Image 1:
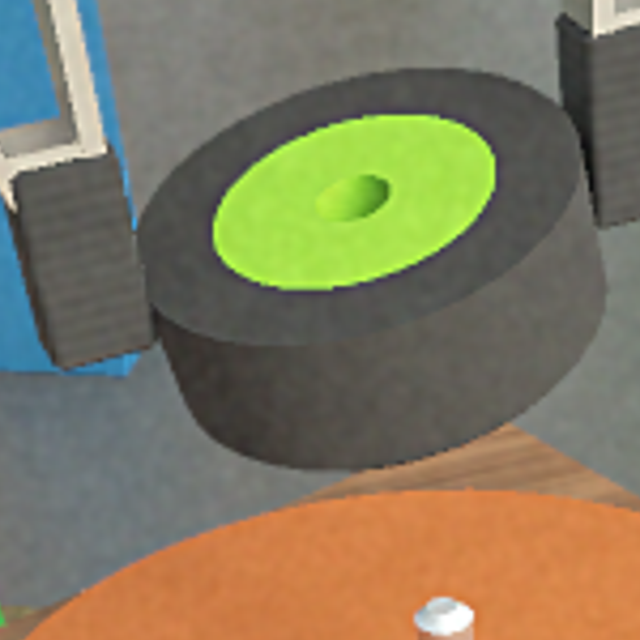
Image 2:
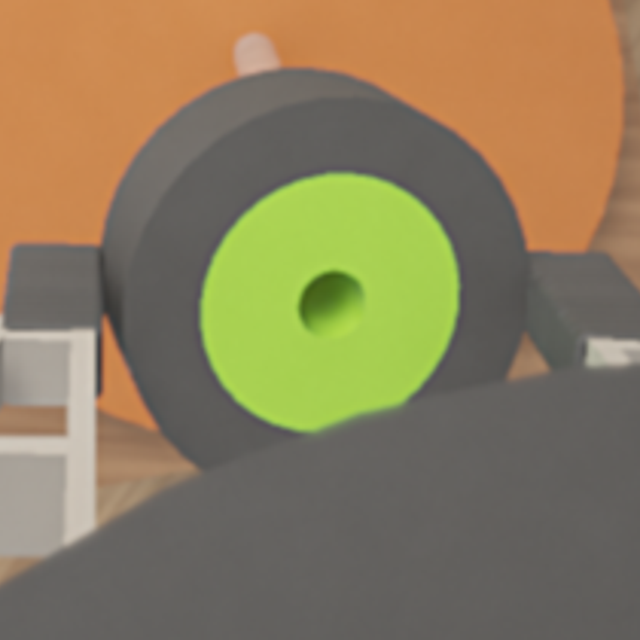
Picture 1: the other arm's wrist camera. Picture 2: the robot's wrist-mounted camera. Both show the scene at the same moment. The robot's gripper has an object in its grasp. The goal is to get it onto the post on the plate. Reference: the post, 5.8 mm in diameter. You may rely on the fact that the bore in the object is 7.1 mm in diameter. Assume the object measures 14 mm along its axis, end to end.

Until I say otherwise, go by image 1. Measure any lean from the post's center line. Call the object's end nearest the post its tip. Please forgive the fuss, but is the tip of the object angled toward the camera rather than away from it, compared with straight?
No
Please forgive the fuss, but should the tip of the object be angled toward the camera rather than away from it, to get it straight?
Yes
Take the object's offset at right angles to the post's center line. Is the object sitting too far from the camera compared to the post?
Yes
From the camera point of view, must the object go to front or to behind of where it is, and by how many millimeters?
To front, 8.1 mm
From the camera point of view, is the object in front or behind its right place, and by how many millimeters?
Behind, 8.1 mm
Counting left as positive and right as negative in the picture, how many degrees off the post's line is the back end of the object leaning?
10°
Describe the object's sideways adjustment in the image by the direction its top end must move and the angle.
Right, 10°
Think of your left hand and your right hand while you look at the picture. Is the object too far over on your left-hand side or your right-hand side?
It's too far over on the left-hand side.
